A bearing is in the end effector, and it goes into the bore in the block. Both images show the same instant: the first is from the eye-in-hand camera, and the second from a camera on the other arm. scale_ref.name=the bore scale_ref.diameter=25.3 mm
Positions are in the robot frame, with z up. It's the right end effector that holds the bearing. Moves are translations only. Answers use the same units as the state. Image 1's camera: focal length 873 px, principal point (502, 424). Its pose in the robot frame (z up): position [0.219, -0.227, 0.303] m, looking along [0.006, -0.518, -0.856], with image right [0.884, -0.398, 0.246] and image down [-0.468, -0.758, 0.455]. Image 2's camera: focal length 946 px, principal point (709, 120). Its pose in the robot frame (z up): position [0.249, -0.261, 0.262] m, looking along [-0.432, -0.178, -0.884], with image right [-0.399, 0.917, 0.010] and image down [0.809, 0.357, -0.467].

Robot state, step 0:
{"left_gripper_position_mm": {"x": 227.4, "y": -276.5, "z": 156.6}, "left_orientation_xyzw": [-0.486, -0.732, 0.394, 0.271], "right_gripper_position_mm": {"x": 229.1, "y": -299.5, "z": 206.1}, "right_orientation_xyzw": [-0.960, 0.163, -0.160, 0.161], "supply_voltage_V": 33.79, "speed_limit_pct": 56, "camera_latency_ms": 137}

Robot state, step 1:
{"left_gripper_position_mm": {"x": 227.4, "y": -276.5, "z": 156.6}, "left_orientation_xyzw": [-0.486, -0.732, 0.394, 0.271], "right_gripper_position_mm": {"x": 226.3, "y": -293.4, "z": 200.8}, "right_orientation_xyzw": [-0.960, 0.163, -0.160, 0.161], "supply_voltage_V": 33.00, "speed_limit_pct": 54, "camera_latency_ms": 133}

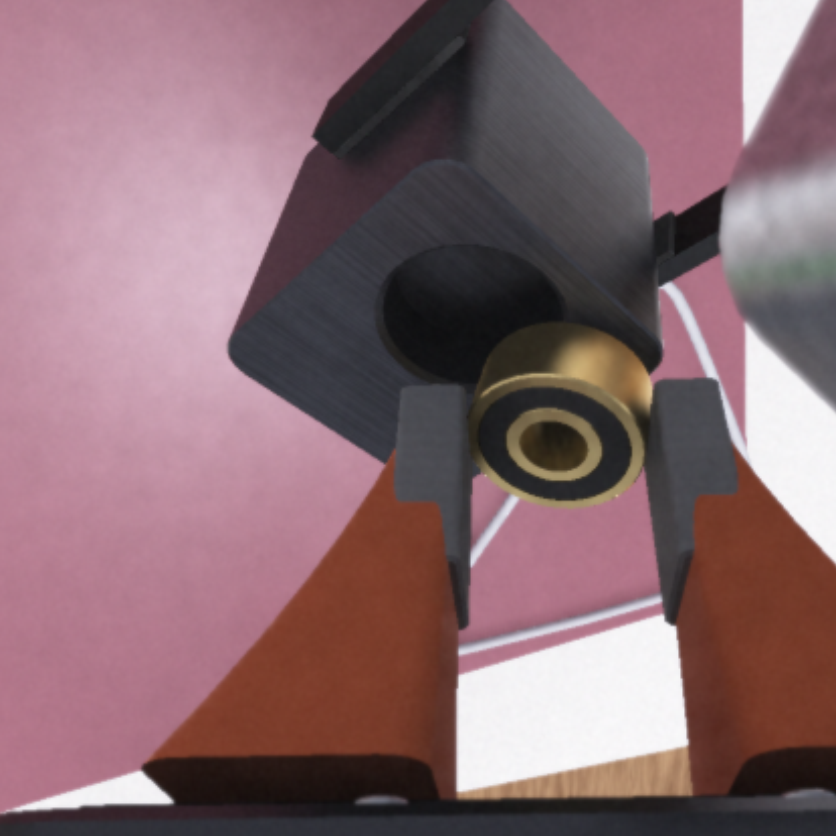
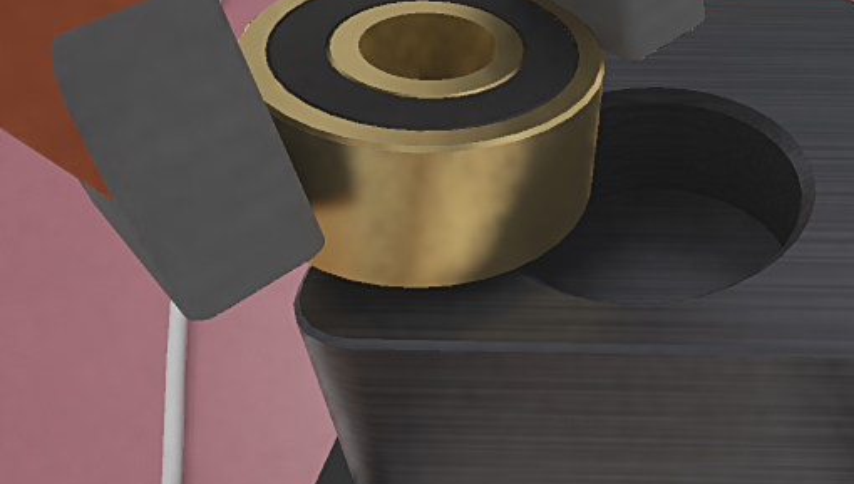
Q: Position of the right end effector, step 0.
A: {"x": 229.1, "y": -299.5, "z": 206.1}

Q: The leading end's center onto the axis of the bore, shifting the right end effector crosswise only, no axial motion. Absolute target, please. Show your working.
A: Now at {"x": 226.3, "y": -293.4, "z": 200.8}
Move by {"x": -8.7, "y": 14.2, "z": -1.1}
x: 226.3 - 8.7 = 217.6
y: -293.4 + 14.2 = -279.2
z: 200.8 - 1.1 = 199.7
Answer: {"x": 217.6, "y": -279.2, "z": 199.7}
